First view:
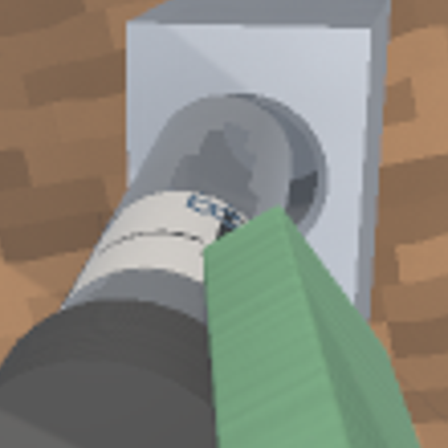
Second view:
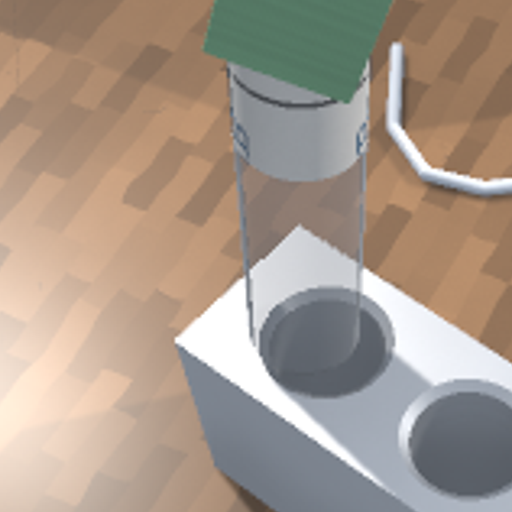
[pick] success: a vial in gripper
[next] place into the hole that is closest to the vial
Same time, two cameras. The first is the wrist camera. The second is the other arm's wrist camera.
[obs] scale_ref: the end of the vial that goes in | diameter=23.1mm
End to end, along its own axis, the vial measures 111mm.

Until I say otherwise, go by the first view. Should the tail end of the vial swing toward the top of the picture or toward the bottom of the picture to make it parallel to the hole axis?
Up
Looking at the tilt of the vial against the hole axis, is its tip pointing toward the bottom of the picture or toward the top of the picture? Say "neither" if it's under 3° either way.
neither
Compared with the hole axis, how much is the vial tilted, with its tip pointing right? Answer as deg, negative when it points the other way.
-5
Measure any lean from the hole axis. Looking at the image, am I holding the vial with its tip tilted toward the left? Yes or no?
Yes
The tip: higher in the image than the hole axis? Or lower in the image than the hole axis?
Higher
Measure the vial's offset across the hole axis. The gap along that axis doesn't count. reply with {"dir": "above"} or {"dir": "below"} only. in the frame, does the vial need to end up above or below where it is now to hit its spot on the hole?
{"dir": "below"}
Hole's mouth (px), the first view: (242, 179)
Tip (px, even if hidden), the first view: (222, 163)
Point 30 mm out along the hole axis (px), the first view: (208, 228)
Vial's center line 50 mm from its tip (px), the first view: (186, 265)
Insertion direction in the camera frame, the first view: [0.24, -0.37, 0.90]
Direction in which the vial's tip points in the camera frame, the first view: [0.16, -0.41, 0.90]
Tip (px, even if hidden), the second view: (304, 332)
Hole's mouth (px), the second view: (326, 341)
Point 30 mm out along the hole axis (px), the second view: (314, 249)
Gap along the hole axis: 3.2 mm
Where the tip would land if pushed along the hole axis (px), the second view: (305, 341)
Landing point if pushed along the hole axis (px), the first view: (226, 158)
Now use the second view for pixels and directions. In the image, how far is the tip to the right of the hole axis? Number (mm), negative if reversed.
-4.4
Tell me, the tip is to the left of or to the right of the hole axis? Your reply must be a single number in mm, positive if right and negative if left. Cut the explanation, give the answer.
-4.4
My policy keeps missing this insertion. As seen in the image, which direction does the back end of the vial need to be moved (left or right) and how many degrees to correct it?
Left, 5 degrees
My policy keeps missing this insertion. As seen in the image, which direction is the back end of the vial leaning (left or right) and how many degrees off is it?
Right, 5 degrees
